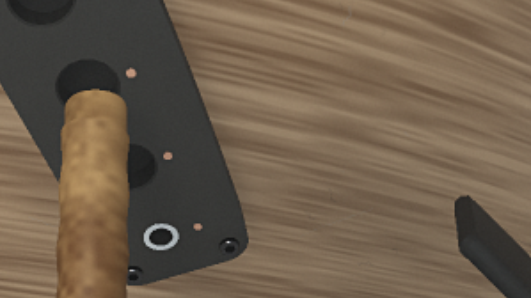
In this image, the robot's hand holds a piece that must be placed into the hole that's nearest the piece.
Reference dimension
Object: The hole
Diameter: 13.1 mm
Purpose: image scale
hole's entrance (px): (87, 88)
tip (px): (96, 105)
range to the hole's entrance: 14.9 cm
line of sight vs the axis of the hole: 29°
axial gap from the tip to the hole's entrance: 1.39 cm
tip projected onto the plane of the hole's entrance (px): (96, 72)

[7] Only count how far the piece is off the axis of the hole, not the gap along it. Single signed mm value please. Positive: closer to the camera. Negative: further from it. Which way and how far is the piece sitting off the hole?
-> 3.8

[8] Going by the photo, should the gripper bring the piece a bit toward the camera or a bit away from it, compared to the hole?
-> A bit away from the camera, 3.8 mm.

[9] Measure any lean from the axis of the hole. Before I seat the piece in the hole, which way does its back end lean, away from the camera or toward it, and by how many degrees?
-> Away from the camera, by 28 degrees.

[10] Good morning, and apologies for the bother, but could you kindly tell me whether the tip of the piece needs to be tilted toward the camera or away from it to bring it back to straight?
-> Away
